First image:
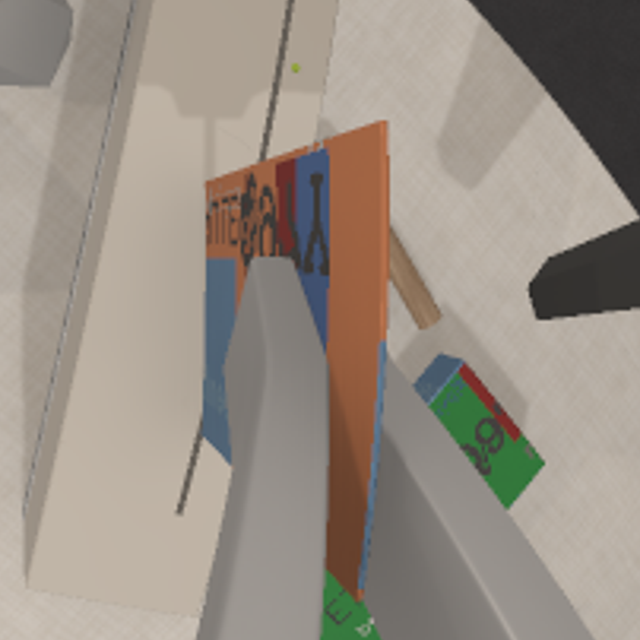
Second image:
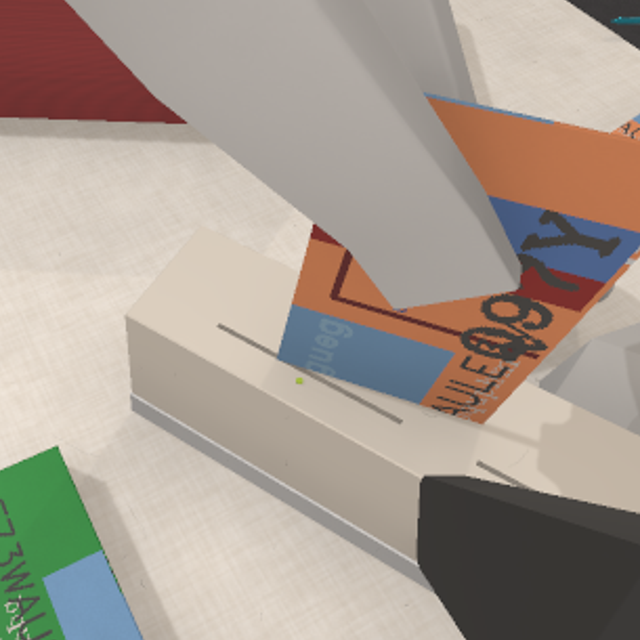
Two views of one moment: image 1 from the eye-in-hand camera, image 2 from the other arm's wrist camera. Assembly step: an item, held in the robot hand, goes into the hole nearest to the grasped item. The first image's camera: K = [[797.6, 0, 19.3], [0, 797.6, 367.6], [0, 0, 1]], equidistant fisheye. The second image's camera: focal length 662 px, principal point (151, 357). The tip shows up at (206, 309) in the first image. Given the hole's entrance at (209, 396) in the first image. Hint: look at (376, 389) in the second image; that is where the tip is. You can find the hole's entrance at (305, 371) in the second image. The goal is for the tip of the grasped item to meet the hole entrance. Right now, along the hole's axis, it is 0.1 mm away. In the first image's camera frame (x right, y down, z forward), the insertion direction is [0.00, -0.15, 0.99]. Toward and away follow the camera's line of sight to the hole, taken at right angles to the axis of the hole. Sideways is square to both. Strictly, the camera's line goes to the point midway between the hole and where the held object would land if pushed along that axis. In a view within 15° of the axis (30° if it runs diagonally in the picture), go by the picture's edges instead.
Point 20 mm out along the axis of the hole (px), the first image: (233, 415)
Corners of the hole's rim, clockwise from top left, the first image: (234, 274), (241, 276), (182, 512), (176, 511)
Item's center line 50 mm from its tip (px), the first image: (280, 335)
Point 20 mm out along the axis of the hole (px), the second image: (320, 329)
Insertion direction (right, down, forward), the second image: [0.02, 0.52, 0.85]
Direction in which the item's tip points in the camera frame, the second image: [0.02, 0.52, 0.85]
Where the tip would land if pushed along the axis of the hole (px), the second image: (376, 390)
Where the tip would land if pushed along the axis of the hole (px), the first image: (206, 309)
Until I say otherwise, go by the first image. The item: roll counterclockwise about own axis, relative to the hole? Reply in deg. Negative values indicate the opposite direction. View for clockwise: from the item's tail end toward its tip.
12
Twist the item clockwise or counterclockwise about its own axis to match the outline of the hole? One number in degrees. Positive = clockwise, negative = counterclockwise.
12
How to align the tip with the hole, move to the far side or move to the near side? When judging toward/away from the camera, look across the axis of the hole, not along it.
Far side
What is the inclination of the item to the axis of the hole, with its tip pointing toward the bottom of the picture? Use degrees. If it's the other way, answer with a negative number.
0
